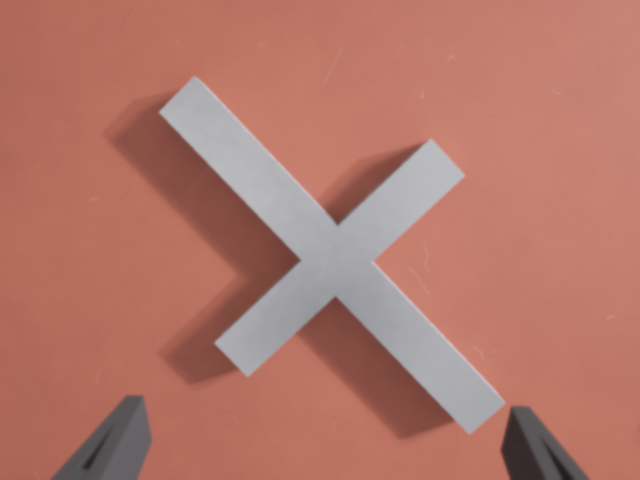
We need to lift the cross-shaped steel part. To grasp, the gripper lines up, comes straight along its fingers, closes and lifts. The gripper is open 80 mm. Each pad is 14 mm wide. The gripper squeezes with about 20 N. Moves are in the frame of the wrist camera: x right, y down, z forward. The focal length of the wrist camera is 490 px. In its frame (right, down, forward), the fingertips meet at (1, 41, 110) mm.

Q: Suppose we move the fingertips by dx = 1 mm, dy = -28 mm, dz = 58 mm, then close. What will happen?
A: The fingers miss it, and close on air.

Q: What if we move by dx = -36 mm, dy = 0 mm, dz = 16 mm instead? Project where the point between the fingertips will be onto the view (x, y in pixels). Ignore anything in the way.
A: (184, 399)

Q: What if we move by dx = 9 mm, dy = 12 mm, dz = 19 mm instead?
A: (359, 440)
